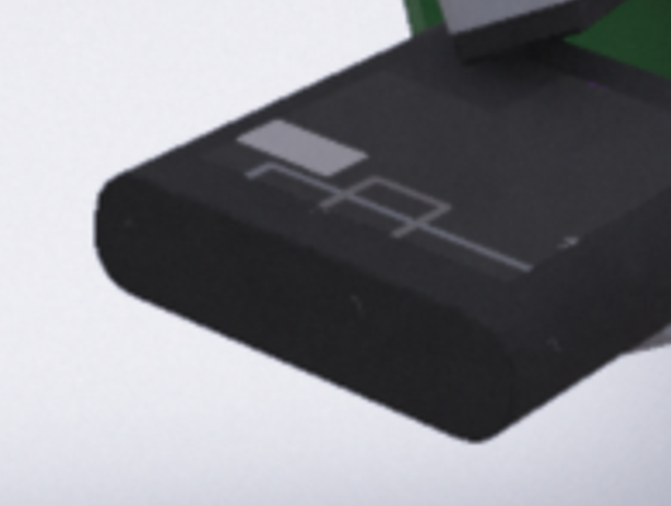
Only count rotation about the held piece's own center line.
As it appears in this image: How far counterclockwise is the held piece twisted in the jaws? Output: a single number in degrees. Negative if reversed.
-29.8
